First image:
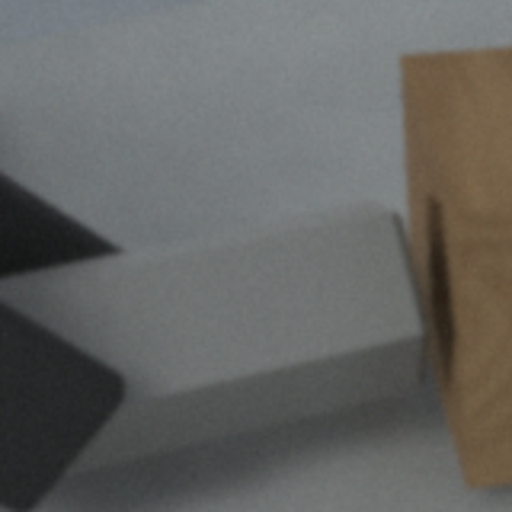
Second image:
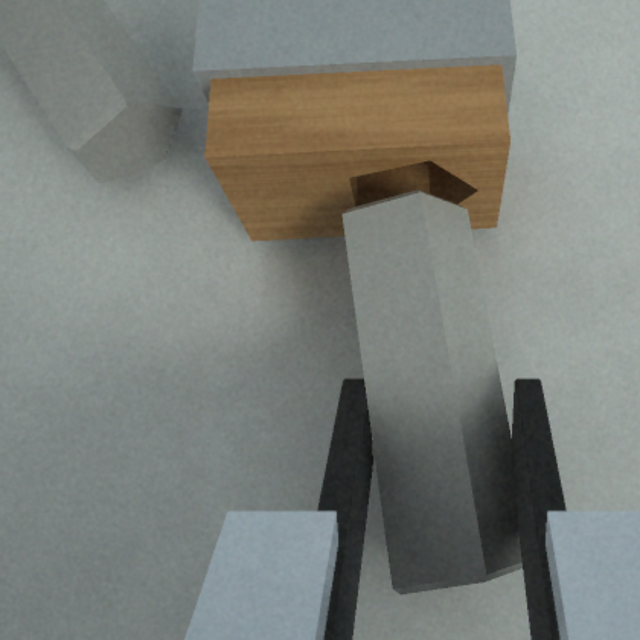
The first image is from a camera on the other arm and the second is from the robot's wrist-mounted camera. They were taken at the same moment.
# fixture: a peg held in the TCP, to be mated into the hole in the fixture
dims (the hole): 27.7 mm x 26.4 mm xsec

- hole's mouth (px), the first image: (440, 285)
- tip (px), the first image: (406, 286)
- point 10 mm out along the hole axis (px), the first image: (364, 292)
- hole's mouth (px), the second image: (409, 194)
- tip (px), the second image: (400, 214)
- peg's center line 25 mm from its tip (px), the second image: (418, 330)
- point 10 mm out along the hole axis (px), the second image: (411, 237)
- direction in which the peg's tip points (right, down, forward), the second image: [-0.17, -0.93, 0.33]
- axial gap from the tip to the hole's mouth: 4.2 mm
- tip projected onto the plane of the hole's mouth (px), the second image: (399, 196)
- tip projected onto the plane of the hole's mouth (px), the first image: (438, 283)
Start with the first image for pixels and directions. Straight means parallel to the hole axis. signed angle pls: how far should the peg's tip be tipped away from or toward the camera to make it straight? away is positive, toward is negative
-3°
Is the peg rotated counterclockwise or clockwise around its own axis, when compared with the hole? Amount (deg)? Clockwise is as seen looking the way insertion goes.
0°
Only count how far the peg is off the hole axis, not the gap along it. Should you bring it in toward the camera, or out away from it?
In toward the camera
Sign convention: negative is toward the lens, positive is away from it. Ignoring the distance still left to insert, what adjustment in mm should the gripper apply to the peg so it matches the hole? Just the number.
-2.3
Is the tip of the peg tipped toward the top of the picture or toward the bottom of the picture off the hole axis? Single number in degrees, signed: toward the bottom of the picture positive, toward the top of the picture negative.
-7
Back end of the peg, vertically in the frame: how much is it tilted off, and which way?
7°, down
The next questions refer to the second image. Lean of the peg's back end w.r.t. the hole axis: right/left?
right
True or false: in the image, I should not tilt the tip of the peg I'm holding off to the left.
True
